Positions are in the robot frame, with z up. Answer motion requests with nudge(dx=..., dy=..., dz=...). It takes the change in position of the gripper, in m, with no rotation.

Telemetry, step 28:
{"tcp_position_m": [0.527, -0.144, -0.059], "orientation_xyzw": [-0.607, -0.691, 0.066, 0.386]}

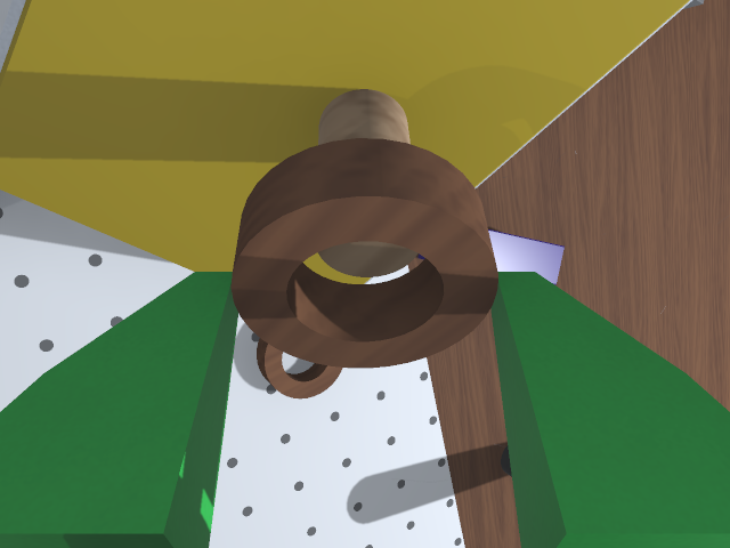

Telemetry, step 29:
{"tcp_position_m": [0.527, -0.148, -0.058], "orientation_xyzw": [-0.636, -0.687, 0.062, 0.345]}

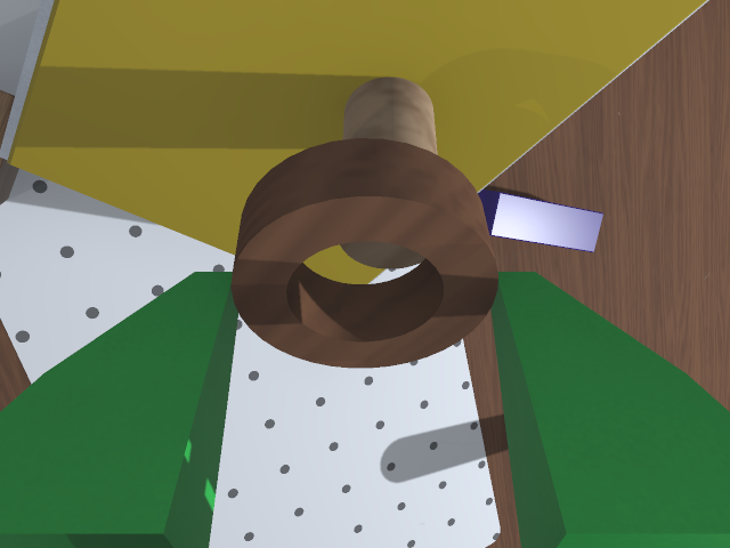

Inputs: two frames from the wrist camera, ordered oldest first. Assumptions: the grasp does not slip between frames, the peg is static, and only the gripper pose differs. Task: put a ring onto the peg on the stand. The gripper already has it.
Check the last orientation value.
[-0.636, -0.687, 0.062, 0.345]
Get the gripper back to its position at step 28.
nudge(dx=0.000, dy=0.004, dz=-0.001)
